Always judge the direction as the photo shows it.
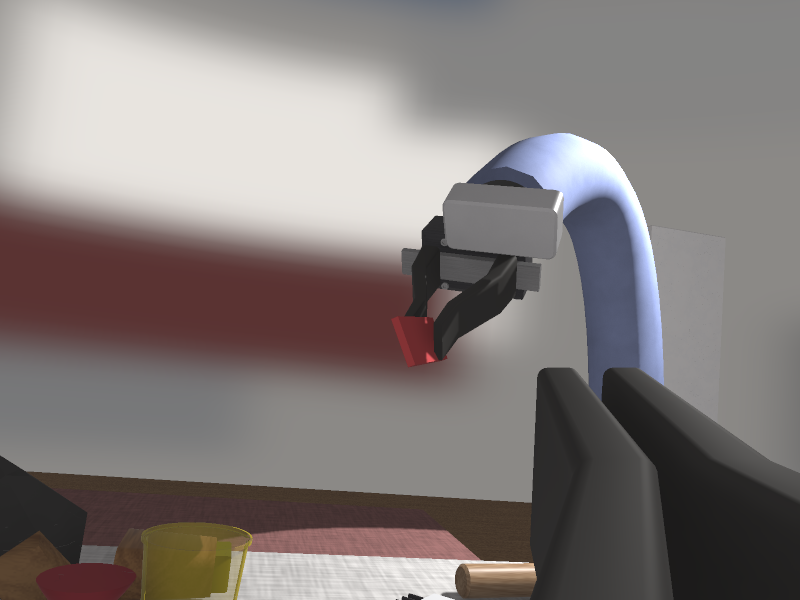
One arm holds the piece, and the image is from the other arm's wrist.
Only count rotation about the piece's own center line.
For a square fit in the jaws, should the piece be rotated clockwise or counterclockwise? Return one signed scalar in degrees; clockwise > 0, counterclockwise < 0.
29.2
